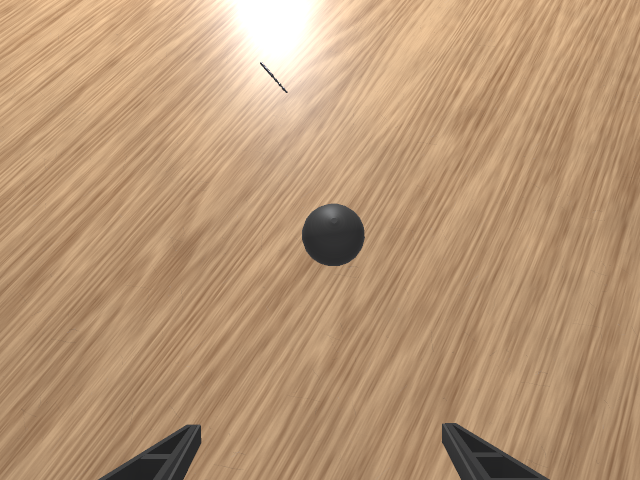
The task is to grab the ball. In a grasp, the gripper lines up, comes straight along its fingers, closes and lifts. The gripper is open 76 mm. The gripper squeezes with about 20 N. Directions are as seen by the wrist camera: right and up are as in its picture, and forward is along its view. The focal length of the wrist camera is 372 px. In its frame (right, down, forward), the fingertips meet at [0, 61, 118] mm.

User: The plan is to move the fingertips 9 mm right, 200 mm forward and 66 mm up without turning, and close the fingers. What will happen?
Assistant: It's held firmly, and lifts cleanly.

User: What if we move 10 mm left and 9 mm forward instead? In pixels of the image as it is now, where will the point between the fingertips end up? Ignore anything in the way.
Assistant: [291, 419]

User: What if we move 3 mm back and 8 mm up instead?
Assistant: [321, 410]

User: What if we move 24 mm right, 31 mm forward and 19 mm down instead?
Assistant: [380, 441]

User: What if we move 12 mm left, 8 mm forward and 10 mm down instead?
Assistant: [286, 450]
